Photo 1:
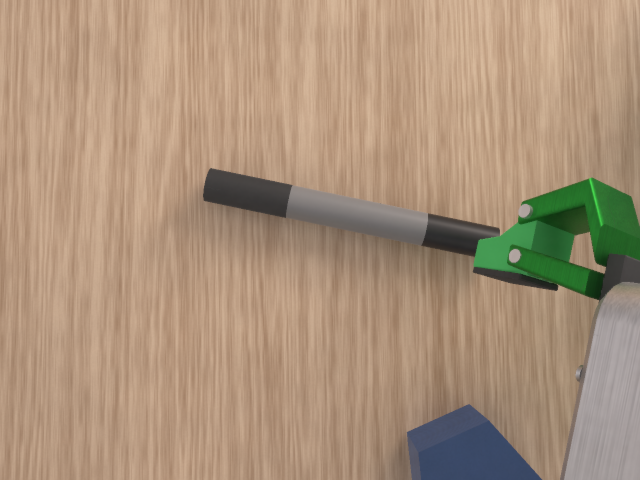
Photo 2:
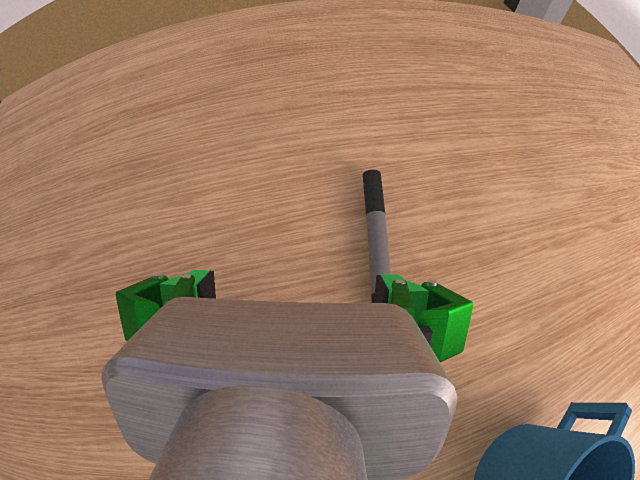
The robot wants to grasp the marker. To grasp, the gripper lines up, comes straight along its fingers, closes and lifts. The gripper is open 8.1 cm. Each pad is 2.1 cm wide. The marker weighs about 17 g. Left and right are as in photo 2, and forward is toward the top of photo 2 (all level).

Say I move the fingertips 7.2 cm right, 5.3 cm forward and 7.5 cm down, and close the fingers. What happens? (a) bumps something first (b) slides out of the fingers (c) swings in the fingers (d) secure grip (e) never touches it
d
